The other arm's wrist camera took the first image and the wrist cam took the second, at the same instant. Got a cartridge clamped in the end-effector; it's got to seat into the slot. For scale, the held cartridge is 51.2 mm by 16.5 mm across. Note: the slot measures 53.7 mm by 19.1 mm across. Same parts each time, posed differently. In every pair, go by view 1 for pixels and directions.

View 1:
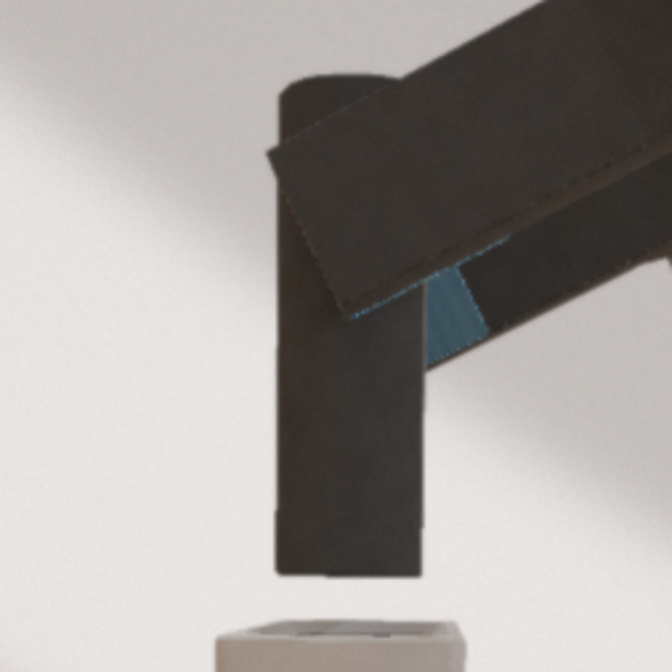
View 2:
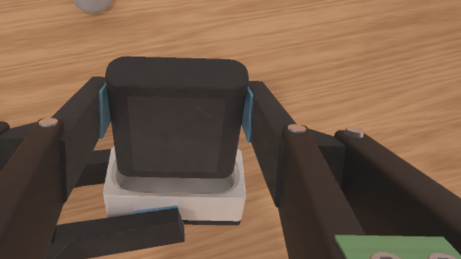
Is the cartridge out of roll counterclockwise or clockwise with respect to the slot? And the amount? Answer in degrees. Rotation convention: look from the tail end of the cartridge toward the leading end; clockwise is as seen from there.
0°
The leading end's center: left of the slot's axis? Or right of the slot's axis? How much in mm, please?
0.0 mm
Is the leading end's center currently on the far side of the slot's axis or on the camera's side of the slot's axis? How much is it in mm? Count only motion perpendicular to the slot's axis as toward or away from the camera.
0.0 mm
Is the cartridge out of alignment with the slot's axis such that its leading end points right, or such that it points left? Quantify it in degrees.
0°
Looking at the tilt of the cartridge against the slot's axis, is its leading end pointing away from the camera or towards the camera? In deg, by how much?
0°
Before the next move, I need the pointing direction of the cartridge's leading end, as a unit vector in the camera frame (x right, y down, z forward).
[-0.01, 1.00, 0.03]
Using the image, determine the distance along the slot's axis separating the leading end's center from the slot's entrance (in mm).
6.1 mm

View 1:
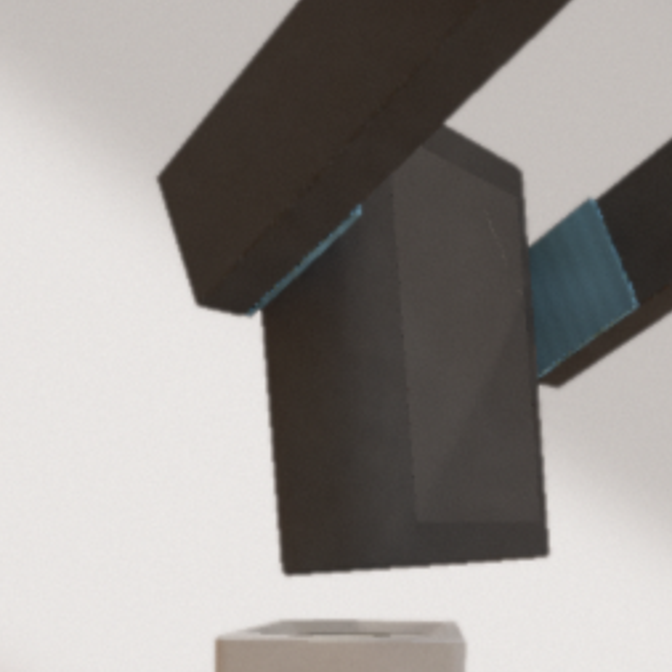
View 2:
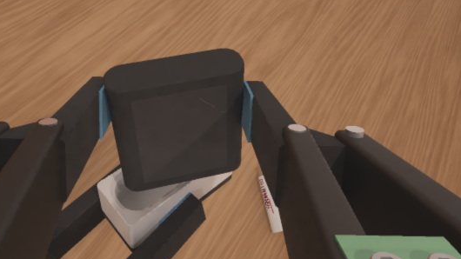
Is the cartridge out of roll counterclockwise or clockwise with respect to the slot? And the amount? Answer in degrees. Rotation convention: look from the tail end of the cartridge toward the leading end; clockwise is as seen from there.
Clockwise, 28°
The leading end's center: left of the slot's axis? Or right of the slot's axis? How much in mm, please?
Right, 9.1 mm
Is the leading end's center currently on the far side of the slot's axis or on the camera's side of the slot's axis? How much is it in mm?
Far side, 0.2 mm
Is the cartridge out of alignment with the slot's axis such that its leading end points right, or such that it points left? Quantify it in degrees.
Right, 5°
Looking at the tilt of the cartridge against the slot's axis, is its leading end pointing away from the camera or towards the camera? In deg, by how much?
0°
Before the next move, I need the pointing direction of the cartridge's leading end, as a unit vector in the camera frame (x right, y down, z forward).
[0.08, 1.00, 0.03]
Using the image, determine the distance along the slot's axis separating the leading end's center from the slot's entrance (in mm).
7.7 mm

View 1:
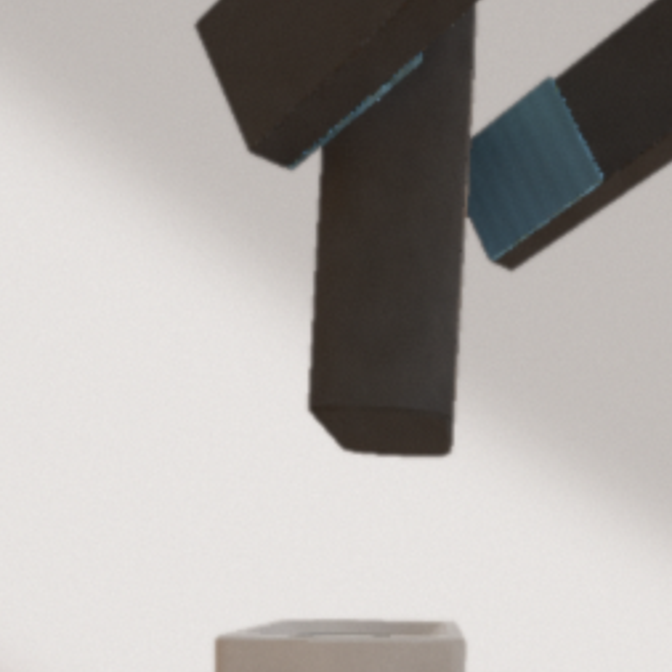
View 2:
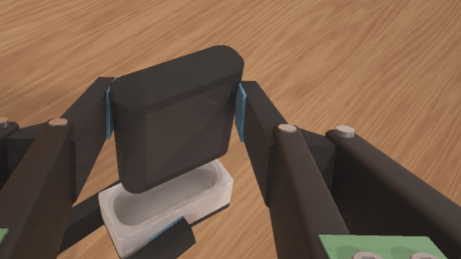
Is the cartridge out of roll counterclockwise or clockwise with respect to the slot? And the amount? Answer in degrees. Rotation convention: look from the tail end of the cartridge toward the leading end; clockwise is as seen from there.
Clockwise, 1°
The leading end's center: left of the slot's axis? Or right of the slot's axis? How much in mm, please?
Right, 3.7 mm
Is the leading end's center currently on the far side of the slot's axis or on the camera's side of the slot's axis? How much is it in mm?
Far side, 2.1 mm
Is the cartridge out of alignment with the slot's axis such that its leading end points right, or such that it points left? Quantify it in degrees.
Left, 3°
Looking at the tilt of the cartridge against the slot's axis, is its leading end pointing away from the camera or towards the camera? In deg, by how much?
0°
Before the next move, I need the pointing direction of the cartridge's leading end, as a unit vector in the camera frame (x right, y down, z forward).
[-0.06, 1.00, 0.03]
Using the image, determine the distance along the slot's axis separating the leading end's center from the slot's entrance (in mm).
24.2 mm

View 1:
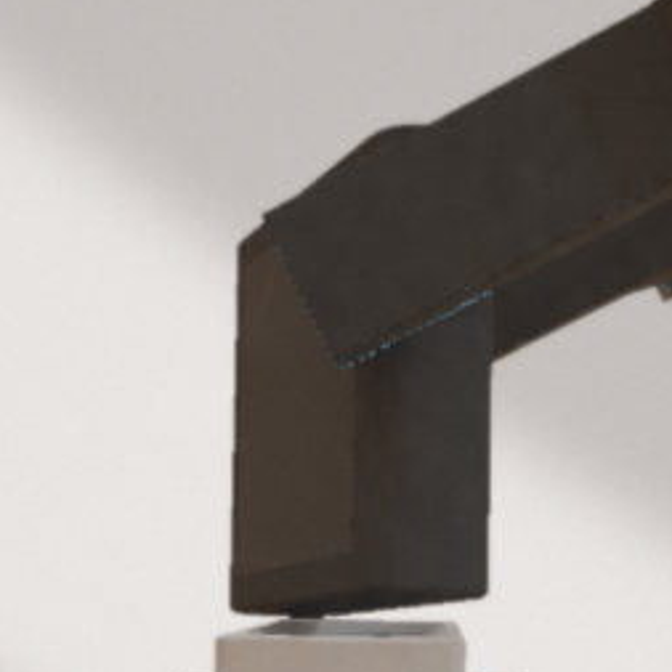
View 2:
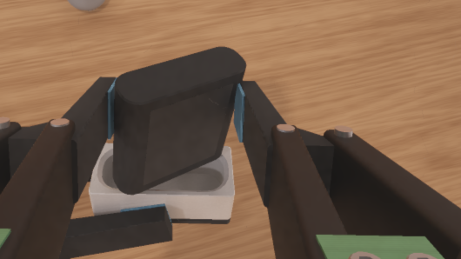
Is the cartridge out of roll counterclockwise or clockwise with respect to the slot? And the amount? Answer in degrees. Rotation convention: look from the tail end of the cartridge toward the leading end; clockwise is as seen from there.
Counterclockwise, 31°
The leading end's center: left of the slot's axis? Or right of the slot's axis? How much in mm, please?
Left, 1.4 mm
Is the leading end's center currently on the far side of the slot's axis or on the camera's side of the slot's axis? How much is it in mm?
Far side, 2.8 mm
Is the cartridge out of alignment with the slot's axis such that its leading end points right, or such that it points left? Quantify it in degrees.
0°
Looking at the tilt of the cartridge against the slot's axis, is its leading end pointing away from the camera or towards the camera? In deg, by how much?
Towards, 6°
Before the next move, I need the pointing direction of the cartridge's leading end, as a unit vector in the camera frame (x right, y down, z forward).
[-0.02, 1.00, -0.07]
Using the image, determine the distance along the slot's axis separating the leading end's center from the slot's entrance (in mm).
2.4 mm

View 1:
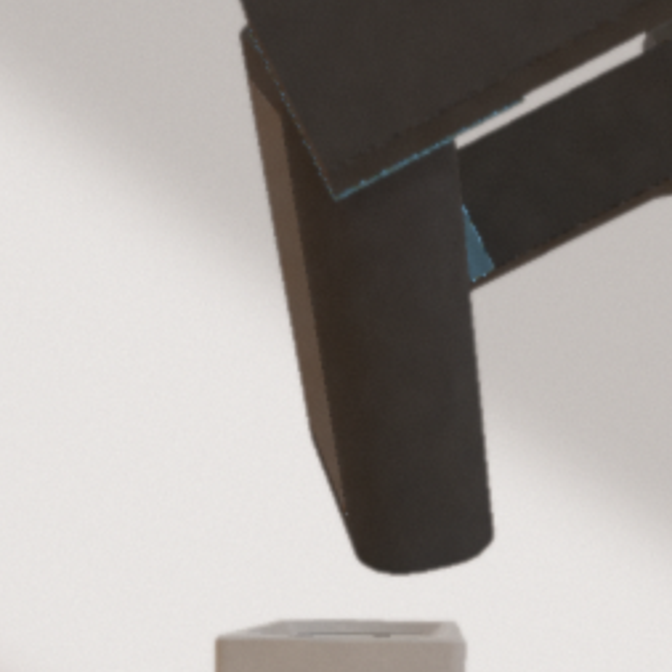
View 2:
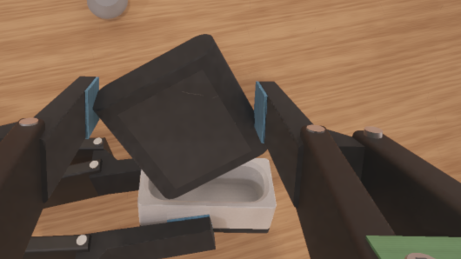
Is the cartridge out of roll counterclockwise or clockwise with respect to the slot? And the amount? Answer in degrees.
Counterclockwise, 11°
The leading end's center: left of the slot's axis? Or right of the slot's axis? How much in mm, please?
Right, 4.5 mm
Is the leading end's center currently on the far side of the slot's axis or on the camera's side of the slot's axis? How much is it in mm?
Far side, 2.1 mm
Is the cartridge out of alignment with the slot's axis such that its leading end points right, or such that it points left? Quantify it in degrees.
Right, 8°
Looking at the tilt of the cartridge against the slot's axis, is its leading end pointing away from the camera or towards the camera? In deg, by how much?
Away, 29°
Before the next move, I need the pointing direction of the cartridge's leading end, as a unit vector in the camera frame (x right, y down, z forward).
[0.14, 0.85, 0.51]
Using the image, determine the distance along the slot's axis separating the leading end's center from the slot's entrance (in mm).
18.4 mm
